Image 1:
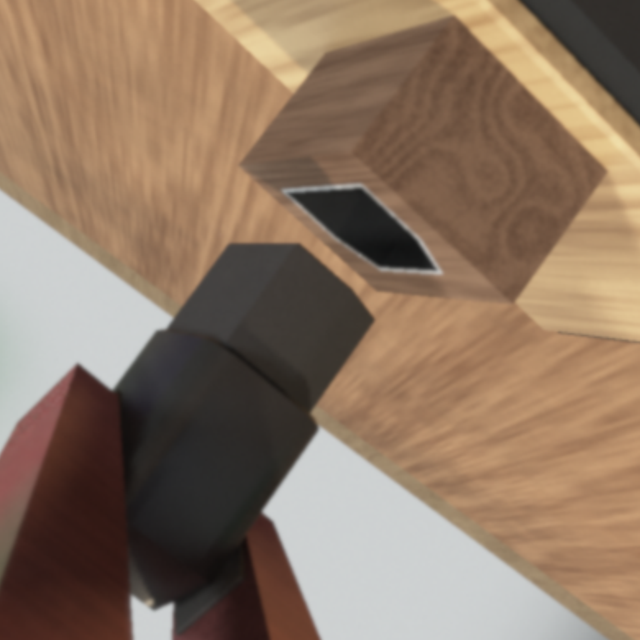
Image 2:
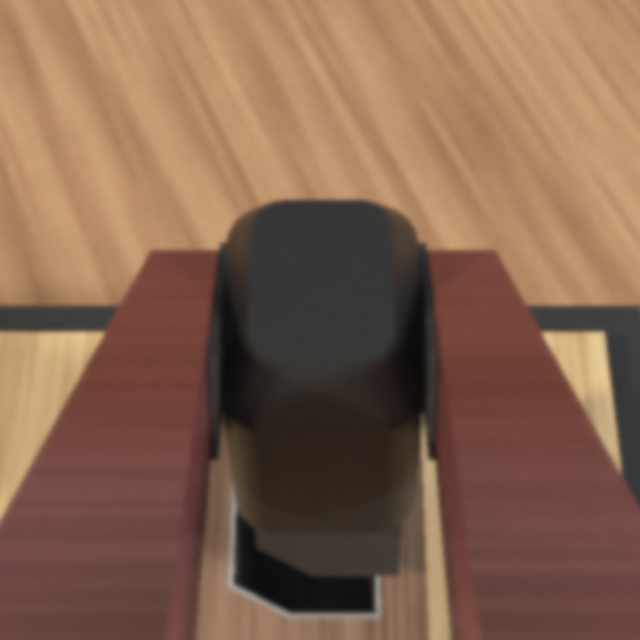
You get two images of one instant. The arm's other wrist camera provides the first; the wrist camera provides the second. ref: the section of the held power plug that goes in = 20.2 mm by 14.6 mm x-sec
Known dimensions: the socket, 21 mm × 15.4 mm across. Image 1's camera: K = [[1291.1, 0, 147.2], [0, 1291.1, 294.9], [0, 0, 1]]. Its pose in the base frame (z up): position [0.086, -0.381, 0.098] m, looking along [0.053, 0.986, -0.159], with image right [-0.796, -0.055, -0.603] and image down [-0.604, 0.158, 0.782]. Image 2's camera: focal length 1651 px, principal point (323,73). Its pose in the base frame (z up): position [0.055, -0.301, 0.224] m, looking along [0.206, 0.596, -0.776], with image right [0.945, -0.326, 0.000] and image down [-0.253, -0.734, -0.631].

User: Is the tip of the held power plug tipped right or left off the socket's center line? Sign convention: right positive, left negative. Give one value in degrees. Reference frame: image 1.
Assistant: -1
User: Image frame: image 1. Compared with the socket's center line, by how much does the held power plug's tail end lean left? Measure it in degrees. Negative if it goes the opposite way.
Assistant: -1
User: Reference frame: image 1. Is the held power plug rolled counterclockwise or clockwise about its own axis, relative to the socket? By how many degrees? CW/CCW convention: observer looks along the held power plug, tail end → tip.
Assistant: 0 deg
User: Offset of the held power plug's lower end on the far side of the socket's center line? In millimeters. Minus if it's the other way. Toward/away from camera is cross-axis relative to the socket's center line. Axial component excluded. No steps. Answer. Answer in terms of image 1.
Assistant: -1.2
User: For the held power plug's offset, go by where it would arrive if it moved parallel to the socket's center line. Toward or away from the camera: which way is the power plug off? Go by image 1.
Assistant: Toward the camera
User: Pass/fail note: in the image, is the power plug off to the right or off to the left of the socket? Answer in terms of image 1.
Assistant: Off to the left
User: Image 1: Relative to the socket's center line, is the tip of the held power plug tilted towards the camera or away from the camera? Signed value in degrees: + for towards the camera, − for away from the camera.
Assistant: -1
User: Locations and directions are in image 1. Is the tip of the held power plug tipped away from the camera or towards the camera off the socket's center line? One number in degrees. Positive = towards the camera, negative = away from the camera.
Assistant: -1
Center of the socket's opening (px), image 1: (365,229)
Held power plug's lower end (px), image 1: (305,279)
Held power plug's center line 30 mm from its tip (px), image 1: (159,482)
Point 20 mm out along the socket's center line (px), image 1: (269,359)
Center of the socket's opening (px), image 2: (304,520)
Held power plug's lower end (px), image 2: (327,484)
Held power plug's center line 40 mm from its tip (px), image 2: (321,290)
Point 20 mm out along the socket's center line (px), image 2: (303,437)
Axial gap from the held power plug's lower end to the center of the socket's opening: 9.7 mm
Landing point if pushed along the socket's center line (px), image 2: (327,522)
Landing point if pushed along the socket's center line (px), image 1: (352,216)
